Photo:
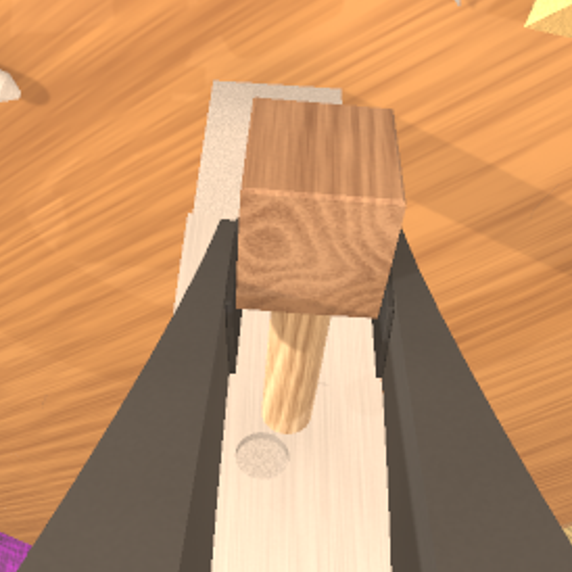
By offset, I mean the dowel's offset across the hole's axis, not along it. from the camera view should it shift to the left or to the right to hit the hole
to the left
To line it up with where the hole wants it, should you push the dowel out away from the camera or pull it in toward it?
Pull in
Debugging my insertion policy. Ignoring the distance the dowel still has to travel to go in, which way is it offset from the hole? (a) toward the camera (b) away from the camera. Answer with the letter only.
b
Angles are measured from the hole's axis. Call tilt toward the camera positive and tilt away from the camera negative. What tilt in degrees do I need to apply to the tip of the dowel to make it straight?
-2°
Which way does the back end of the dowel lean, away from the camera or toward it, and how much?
Away from the camera, 2 degrees.
